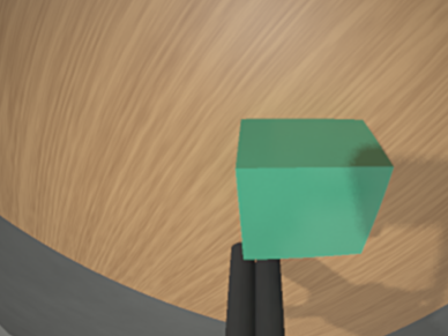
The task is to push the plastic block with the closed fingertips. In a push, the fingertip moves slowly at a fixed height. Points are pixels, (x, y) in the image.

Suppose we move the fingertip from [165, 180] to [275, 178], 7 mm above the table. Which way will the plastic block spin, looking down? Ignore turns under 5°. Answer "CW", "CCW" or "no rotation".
no rotation
